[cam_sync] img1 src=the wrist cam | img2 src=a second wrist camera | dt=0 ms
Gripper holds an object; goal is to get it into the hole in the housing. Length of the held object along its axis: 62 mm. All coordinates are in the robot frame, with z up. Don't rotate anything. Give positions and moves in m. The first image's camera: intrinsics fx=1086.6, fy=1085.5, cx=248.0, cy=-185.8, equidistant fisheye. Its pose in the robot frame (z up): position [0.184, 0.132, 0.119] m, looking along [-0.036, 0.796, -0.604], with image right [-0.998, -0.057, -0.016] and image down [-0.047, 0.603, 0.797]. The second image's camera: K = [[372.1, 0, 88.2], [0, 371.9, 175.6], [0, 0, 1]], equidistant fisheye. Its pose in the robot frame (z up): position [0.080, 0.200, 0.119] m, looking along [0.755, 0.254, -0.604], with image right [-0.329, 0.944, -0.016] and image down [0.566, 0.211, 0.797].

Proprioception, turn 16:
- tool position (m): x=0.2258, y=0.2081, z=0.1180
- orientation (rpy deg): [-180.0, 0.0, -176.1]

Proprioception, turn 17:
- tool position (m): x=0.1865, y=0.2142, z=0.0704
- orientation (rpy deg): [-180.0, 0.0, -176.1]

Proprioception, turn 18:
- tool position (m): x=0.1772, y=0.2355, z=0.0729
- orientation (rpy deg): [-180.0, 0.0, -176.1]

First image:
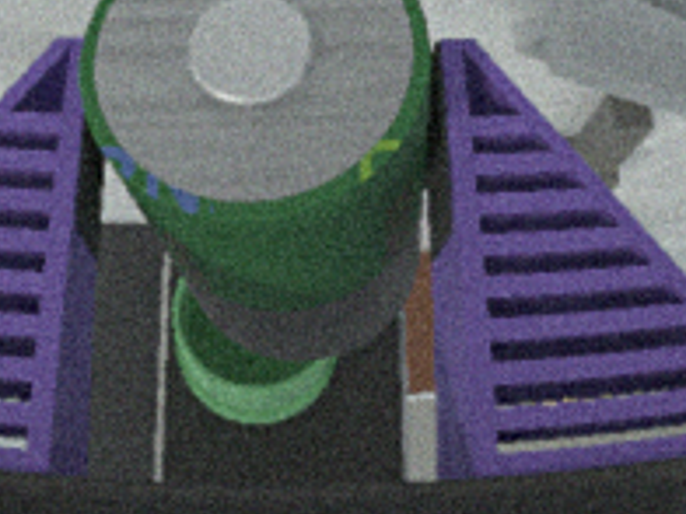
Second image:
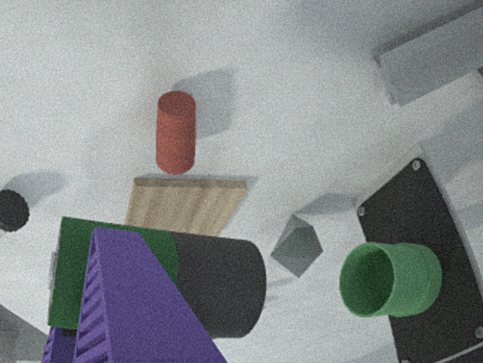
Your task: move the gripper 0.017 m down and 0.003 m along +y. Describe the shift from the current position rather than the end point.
x=0.0000, y=0.0030, z=-0.0170

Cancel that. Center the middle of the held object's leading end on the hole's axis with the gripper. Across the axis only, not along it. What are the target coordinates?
x=0.1842, y=0.2360, z=0.0649
